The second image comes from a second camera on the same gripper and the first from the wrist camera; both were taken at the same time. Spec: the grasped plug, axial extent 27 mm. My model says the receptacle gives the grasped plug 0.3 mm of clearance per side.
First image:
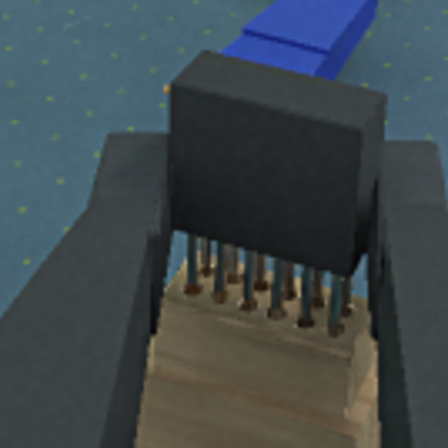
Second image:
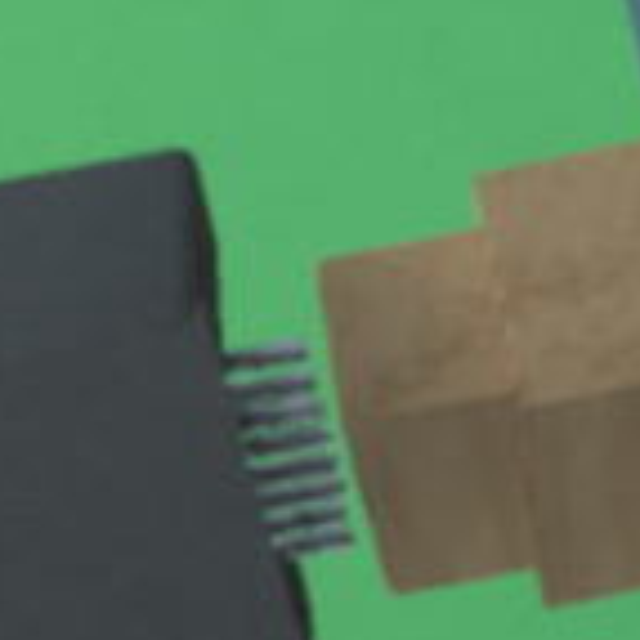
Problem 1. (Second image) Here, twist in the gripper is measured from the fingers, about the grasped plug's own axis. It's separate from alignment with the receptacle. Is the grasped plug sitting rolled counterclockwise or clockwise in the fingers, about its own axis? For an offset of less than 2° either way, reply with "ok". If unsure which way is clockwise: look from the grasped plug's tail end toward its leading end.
clockwise

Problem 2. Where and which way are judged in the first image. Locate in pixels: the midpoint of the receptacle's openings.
(268, 299)

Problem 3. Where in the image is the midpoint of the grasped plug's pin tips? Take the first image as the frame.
(268, 291)

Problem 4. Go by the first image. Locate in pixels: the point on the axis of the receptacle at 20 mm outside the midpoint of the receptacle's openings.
(276, 153)

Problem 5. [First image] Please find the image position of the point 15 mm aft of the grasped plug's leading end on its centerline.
(274, 182)

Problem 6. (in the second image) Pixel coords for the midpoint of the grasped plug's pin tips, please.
(332, 448)

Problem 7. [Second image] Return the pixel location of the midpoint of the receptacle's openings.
(353, 441)

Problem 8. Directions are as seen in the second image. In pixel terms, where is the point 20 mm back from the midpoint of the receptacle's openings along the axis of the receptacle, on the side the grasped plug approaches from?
(8, 500)

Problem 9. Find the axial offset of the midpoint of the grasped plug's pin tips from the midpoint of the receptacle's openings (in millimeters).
1

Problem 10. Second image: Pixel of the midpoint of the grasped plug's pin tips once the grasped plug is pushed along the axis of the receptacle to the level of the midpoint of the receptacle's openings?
(353, 444)

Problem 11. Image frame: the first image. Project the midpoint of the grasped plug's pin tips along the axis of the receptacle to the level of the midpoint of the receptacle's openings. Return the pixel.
(267, 300)
